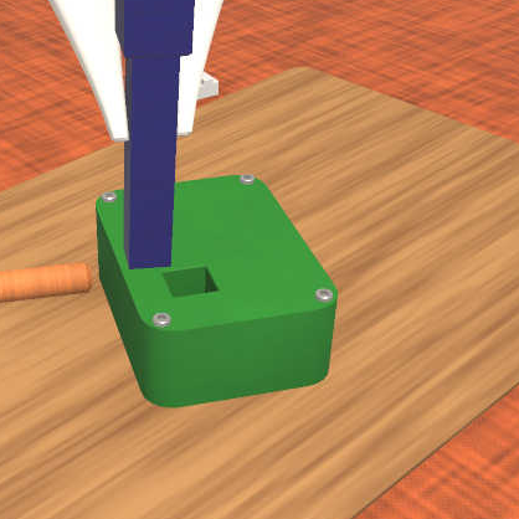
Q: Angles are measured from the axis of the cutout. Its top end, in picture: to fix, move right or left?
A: left
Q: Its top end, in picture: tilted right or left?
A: right
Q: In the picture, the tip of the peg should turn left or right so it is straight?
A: right
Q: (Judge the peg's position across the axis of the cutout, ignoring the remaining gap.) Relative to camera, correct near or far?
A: Far
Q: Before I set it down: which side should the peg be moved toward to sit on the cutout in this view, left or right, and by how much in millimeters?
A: Right, 12.9 millimeters
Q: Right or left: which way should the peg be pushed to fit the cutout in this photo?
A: It should be pushed to the right.
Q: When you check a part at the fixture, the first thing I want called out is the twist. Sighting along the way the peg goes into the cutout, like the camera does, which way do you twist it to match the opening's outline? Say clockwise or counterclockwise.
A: counterclockwise
